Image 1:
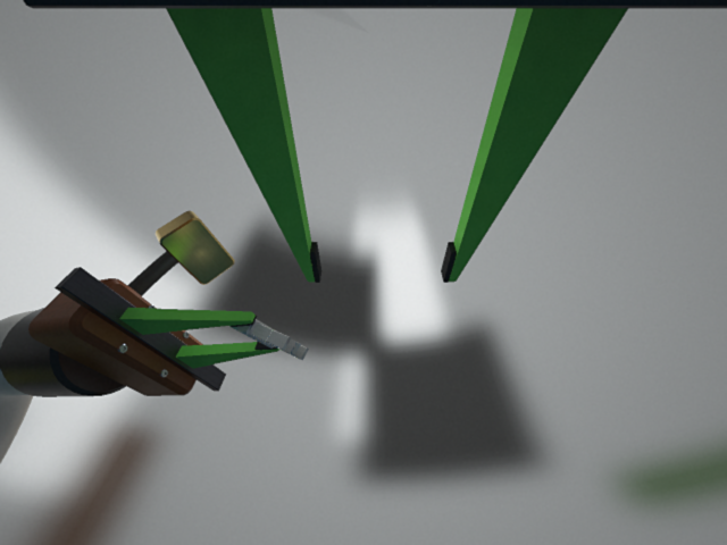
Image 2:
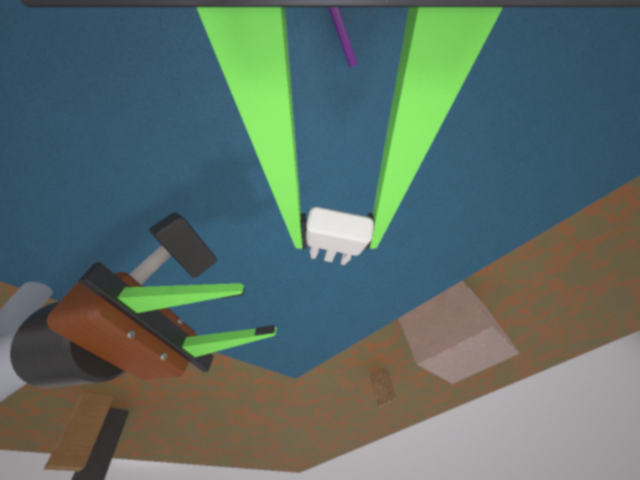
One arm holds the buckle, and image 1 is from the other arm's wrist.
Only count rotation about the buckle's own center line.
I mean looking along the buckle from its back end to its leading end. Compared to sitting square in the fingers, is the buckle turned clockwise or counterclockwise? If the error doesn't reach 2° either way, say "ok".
Clockwise
